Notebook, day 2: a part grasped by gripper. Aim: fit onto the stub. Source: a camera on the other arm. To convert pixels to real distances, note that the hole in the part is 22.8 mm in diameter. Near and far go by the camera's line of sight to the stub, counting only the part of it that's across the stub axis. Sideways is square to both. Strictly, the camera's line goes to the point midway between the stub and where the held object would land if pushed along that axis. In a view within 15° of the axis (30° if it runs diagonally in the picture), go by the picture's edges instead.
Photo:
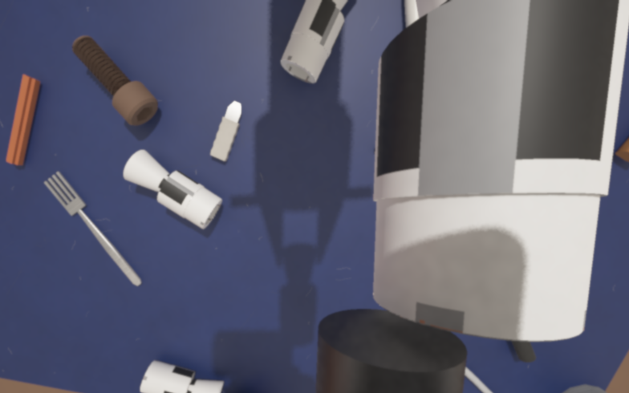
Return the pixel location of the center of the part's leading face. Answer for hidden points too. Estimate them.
[461, 304]

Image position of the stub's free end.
[386, 332]

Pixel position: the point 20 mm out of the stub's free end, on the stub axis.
[395, 211]

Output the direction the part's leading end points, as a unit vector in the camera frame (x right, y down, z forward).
[0.00, 0.99, 0.11]

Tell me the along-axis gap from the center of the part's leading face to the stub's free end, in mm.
2.6 mm

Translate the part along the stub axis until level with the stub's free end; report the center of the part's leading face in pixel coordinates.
[460, 317]

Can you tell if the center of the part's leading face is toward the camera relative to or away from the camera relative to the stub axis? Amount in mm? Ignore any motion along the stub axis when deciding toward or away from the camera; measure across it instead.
Away, 14.3 mm

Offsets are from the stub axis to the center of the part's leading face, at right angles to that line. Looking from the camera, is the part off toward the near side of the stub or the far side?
Far side

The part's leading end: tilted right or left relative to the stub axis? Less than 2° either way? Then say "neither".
neither

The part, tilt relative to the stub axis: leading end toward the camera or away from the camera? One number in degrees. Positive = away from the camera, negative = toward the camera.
-1
